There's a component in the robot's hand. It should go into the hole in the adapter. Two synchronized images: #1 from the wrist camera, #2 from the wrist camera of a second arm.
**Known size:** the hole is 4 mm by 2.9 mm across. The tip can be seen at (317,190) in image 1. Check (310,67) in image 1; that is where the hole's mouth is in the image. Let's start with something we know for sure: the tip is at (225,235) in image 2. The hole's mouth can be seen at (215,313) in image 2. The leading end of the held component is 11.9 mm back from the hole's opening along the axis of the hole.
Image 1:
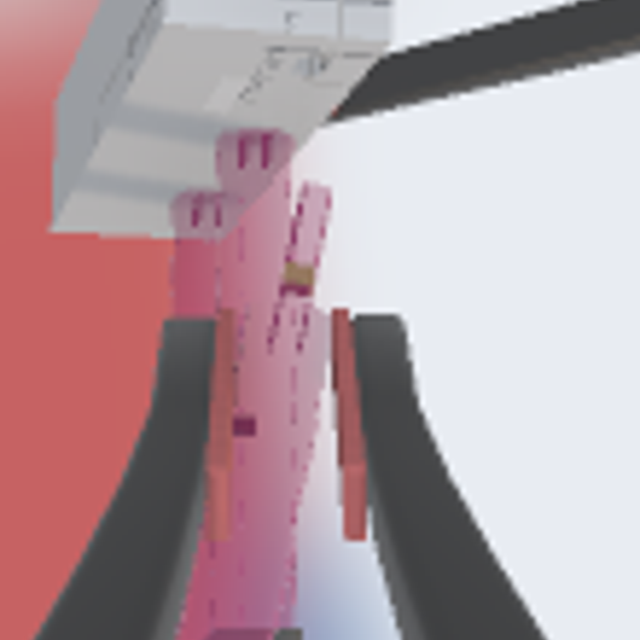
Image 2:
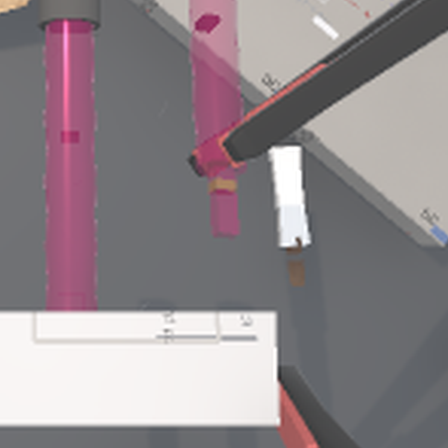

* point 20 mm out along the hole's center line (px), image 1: (313,289)
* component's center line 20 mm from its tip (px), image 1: (269,420)
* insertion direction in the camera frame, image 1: [-0.01, -0.91, 0.42]
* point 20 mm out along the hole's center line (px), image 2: (210,183)
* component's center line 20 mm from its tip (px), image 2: (218,118)
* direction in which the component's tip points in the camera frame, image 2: [-0.02, 0.92, -0.39]
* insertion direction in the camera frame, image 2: [0.00, 0.98, -0.18]
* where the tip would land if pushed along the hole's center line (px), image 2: (228,313)
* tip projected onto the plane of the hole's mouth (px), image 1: (315,59)
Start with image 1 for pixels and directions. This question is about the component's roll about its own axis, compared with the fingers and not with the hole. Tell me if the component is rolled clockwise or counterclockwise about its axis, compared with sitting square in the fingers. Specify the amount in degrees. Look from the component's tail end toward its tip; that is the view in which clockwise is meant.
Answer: Can't tell exactly from this view: probably between 25.0° clockwise and 10.0° counterclockwise. A closer look or another angle would help.
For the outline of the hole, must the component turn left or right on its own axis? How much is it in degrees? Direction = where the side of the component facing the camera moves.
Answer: Unclear from this view: somewhere between 12.0° left and 23.0° right. A closer look or another angle would help.
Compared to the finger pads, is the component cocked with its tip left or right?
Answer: right
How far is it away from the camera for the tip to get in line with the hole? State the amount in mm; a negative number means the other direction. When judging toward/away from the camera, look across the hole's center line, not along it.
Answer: 2.0
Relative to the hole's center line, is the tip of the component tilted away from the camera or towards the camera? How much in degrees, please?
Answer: 4.4° away
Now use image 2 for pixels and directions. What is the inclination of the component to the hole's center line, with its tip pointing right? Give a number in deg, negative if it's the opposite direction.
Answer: 1.2
